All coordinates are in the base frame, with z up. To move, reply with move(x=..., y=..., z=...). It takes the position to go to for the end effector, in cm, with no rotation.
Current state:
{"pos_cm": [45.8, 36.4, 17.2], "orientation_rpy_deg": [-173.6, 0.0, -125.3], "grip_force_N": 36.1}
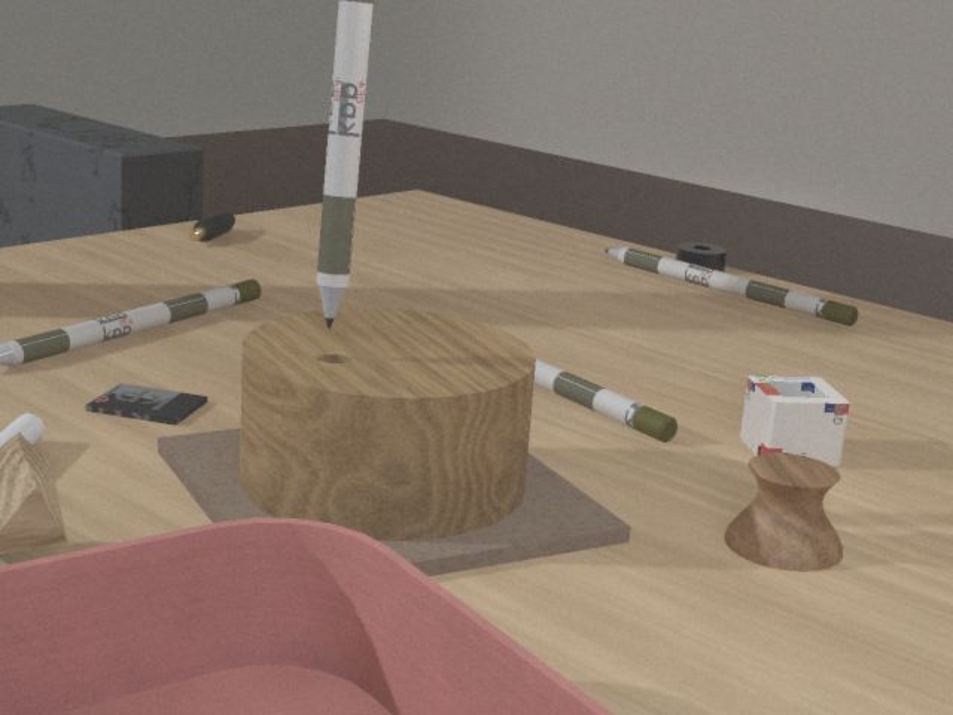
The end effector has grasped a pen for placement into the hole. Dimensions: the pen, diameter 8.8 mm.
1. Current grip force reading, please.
36.1 N
